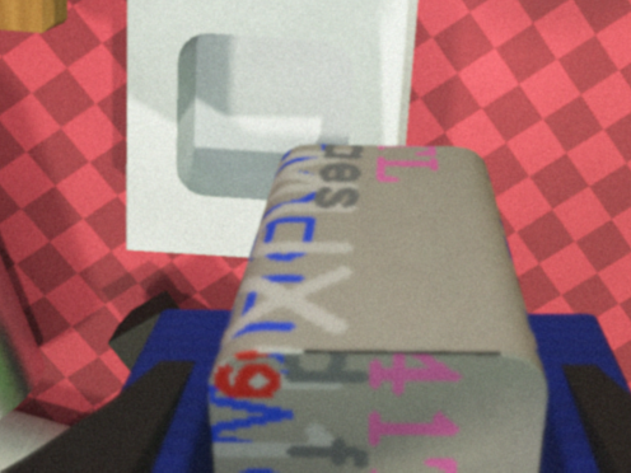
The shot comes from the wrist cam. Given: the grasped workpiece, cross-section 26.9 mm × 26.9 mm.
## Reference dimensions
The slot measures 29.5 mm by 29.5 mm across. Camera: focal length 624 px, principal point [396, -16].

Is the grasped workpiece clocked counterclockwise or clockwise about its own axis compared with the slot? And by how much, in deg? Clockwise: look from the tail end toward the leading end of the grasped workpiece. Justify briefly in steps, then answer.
Across its leading end, its midline runs from [279, 235] to [483, 237]
Matched to the slot, that would run from [279, 230] to [482, 242]
So it's rolled about 3° counterclockwise
Answer: 3 degrees counterclockwise
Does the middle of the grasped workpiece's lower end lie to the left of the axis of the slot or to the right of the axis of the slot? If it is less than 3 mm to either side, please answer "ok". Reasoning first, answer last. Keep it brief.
Leading end at [381, 236], slot at [263, 120]
Gap along the axis ≈ 25.8 mm
Pushed straight in, it lands at [383, 151]
Its miss has a component of 123.6 px right
Scale that way ≈ 5.83 px/mm
Offset = 123.6 / 5.83 = 21.2 mm
Answer: right
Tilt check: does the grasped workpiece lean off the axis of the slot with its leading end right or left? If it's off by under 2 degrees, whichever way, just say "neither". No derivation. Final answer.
neither
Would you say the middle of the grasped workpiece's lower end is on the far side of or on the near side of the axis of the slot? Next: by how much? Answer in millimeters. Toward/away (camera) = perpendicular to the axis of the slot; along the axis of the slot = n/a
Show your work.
Leading end at [381, 236], slot at [263, 120]
Gap along the axis ≈ 25.8 mm
Pushed straight in, it lands at [383, 151]
Its miss has a component of 2.8 px to the far side
Scale that way ≈ 5.48 px/mm
Offset = 2.8 / 5.48 = 0.5 mm
Answer: 0.5 mm to the far side
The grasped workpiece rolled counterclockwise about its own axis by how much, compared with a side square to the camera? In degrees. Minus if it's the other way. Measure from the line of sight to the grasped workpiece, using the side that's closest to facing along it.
0
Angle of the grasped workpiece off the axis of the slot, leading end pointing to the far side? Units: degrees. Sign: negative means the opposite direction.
-5
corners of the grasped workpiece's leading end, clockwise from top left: [277, 143], [489, 146], [477, 321], [282, 319]
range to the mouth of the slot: 11.1 cm
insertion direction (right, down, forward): [-0.01, -0.17, 0.98]
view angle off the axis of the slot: 25 degrees
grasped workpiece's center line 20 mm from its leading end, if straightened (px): [379, 350]
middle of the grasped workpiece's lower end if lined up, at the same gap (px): [224, 197]
